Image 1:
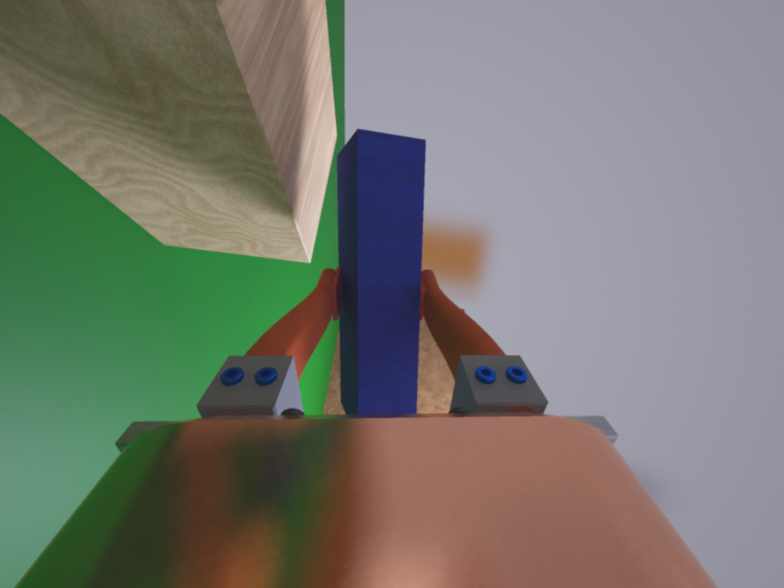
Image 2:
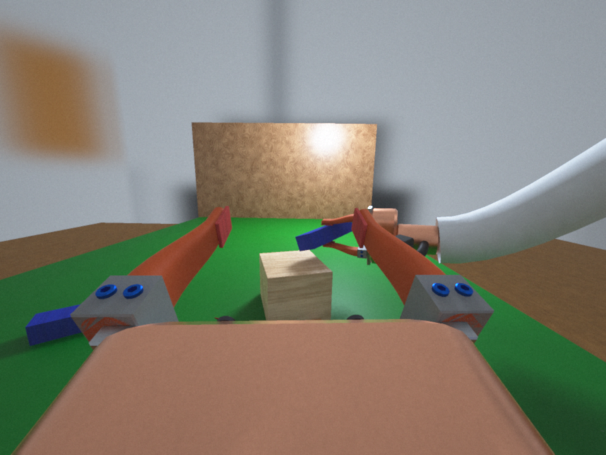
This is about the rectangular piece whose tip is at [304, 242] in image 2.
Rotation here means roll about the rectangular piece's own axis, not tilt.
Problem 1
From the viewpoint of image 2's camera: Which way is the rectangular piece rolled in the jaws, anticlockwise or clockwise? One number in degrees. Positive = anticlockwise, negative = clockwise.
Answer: 19.1
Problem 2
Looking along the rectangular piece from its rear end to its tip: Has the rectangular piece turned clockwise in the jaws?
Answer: Yes
